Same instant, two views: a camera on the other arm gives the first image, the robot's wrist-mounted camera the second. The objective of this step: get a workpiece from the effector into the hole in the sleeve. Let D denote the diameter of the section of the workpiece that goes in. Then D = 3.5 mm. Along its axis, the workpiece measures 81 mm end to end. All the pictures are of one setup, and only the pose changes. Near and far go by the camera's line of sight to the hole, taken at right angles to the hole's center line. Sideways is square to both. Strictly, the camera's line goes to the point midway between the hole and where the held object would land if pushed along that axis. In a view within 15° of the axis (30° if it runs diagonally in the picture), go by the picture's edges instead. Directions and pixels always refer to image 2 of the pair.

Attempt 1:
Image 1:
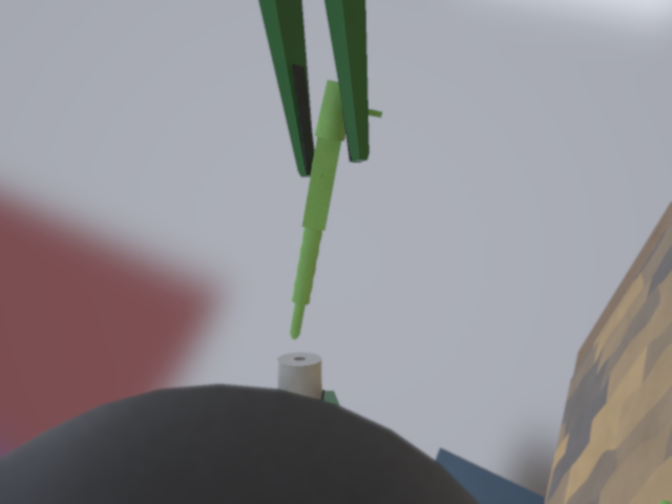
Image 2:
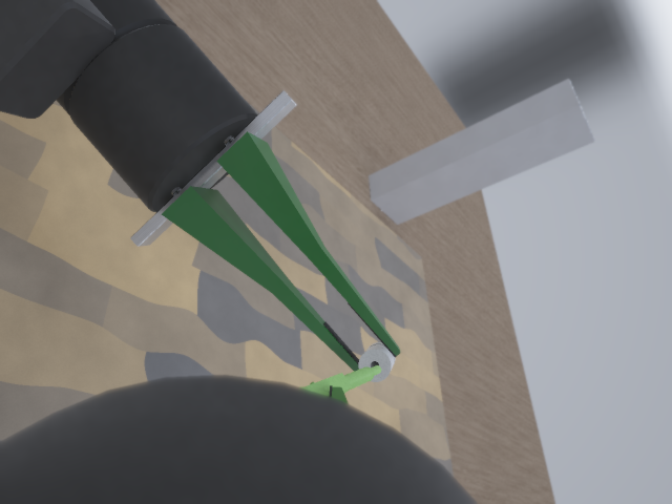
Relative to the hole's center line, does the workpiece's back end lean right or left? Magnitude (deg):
left, 15°

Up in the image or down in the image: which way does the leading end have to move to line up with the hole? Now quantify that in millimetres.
0 mm
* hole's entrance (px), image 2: (374, 365)
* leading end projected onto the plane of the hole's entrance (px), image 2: (380, 366)
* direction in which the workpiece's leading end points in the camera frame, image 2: [0.44, 0.03, 0.90]

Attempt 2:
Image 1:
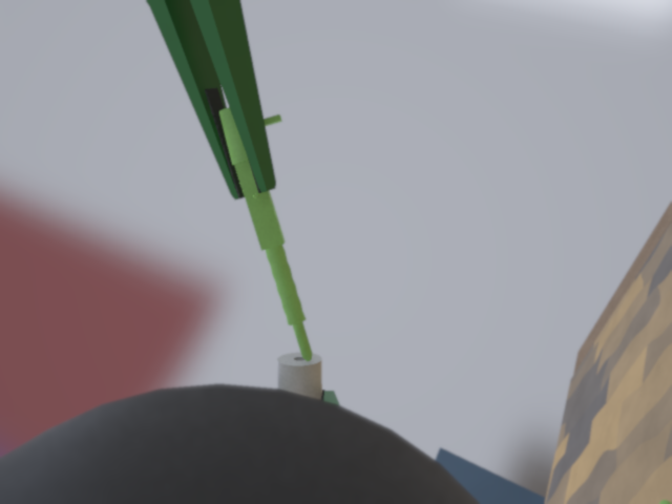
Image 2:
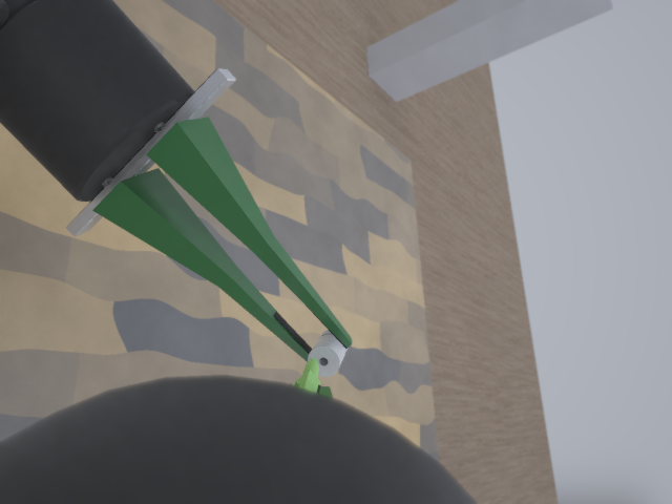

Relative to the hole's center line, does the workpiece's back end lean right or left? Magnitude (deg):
right, 3°
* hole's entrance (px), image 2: (323, 361)
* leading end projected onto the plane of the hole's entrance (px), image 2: (314, 360)
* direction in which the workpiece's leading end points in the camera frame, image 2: [0.02, -0.01, 1.00]

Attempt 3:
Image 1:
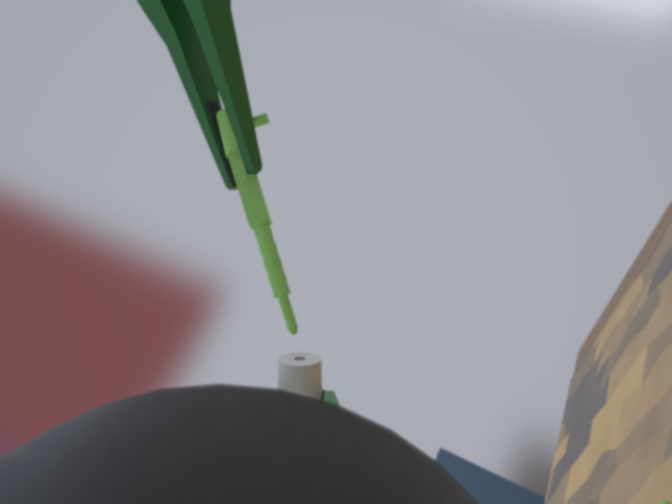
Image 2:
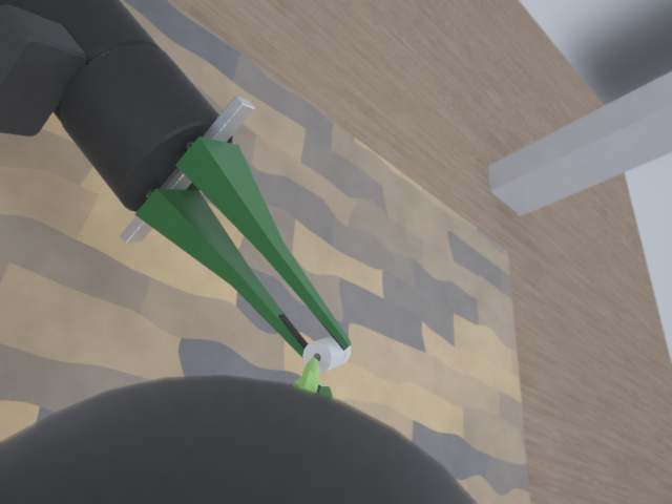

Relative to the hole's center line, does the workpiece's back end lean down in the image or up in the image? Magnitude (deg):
down, 9°

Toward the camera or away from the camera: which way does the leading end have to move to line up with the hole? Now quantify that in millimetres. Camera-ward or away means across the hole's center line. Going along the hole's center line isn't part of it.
away, 2 mm
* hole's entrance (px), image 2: (317, 357)
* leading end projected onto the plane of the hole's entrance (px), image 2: (321, 358)
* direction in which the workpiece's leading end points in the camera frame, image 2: [0.02, -0.01, 1.00]
